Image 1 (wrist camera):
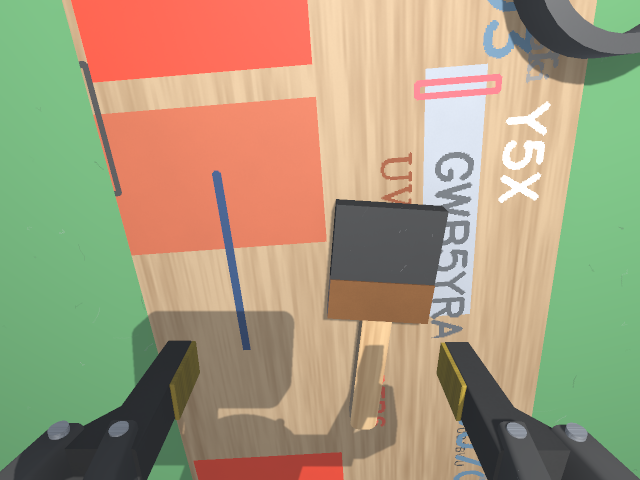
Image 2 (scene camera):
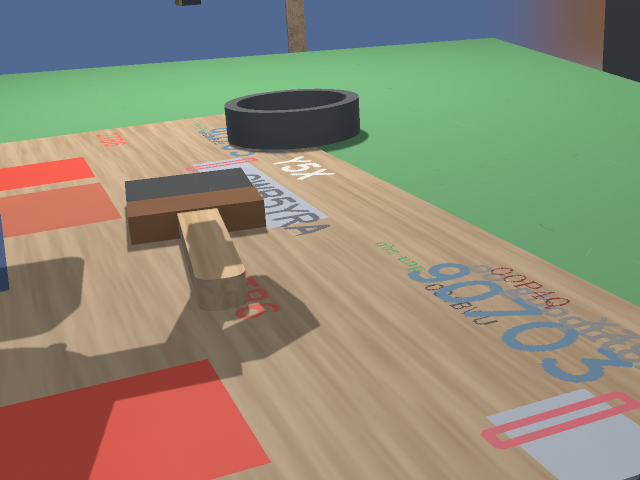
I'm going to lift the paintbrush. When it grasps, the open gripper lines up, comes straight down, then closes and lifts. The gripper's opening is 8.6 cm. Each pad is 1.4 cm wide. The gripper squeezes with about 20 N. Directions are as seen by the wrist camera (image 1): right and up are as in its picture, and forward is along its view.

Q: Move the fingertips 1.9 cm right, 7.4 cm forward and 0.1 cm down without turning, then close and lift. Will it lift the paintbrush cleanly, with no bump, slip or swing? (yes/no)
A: no

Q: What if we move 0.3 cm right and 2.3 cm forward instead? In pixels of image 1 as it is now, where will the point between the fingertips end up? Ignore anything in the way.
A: (326, 340)

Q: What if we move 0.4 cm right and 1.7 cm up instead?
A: (329, 309)

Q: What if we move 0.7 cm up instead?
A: (318, 337)

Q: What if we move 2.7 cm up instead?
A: (318, 282)
